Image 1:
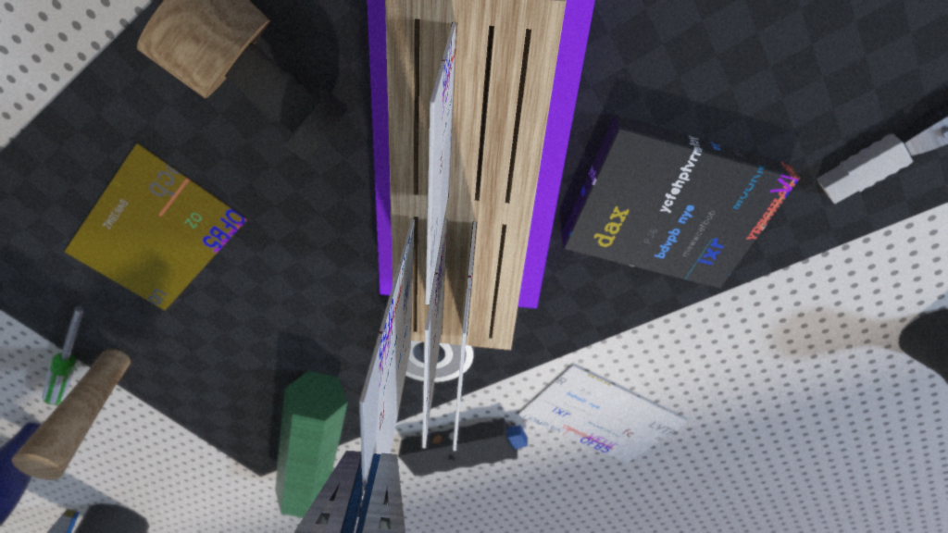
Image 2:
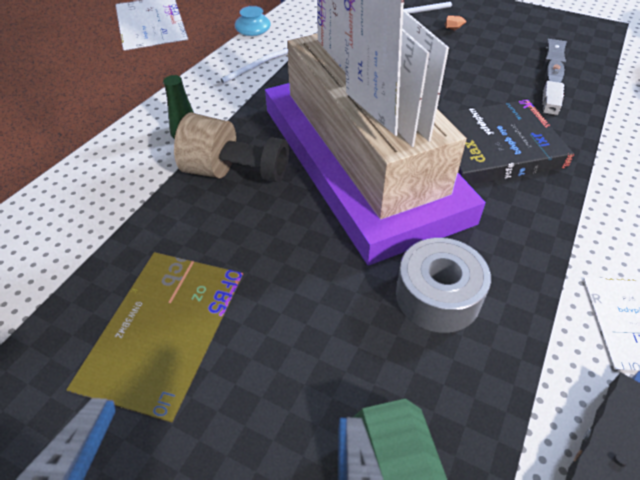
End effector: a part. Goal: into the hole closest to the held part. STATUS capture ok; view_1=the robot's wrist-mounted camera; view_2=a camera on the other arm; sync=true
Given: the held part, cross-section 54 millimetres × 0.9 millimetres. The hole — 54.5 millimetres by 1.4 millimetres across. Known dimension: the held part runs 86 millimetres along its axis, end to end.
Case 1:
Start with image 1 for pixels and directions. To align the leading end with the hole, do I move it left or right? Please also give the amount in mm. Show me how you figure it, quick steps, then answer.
Leading end at (411, 287), hole at (415, 278)
Gap along the axis ≈ 5.5 mm
Pushed straight in, it lands at (413, 277)
Its miss has a component of 2.1 px left
Scale that way ≈ 2.77 px/mm
Offset = 2.1 / 2.77 = 0.8 mm
=> Right, 0.8 mm

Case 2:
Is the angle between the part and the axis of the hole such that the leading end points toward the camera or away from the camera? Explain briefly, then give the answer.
If it were straight, the part would be seen about 42° from end-on
It's seen about 33° from end-on
Its back end leans 42 - 33 = 9° toward the camera, so its leading end points away from the camera
=> Away
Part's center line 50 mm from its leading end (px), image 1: (389, 383)
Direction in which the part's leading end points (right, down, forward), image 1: [0.03, -0.50, 0.86]
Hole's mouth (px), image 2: (370, 121)
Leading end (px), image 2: (369, 113)
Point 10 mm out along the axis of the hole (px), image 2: (371, 106)
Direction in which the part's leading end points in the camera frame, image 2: [0.05, 0.75, 0.66]
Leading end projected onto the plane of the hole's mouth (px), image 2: (369, 121)

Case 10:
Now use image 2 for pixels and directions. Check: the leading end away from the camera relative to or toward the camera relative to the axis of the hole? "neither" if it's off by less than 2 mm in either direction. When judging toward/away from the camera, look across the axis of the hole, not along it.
neither
